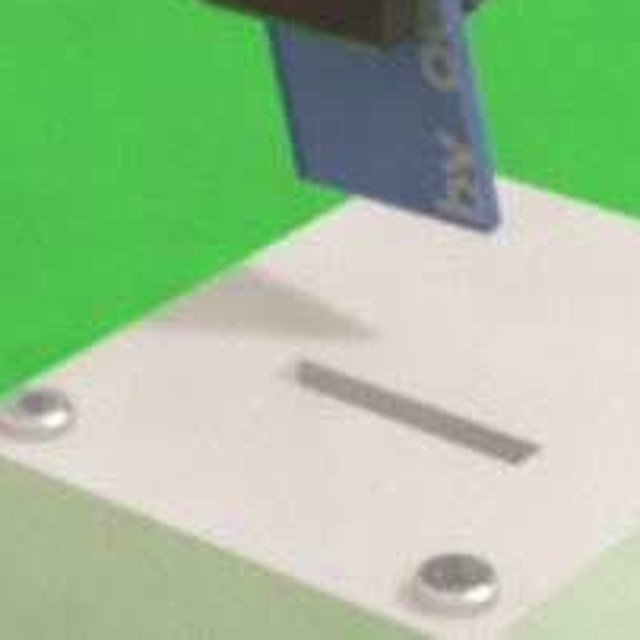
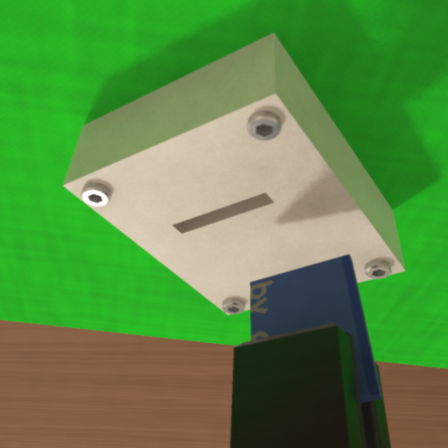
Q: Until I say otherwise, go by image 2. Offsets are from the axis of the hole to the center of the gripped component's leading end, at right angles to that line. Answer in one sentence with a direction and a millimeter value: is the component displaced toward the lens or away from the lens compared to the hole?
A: It is displaced 7.3 mm away from the lens.
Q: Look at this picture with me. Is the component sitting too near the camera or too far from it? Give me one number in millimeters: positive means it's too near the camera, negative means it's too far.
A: -7.3 mm
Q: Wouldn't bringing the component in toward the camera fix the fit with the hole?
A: Yes
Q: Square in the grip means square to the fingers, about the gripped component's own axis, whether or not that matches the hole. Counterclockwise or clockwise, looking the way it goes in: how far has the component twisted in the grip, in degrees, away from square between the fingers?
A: clockwise, 8 degrees
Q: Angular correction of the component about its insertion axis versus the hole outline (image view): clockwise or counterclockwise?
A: counterclockwise
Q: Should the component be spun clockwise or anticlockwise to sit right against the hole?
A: anticlockwise
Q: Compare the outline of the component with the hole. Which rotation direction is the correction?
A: Counterclockwise
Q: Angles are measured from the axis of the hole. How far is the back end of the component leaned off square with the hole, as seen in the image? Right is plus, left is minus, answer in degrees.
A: 2°
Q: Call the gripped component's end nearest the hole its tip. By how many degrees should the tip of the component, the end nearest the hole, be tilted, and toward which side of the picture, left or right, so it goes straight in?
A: 2° to the right
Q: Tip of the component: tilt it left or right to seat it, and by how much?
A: Right by 2°
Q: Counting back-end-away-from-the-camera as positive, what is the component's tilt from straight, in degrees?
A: -10 degrees
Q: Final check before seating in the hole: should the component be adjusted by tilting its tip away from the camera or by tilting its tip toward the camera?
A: It should be adjusted by tilting its tip 10° toward the camera.
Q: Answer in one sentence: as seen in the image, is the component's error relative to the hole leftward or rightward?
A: Its error is rightward.
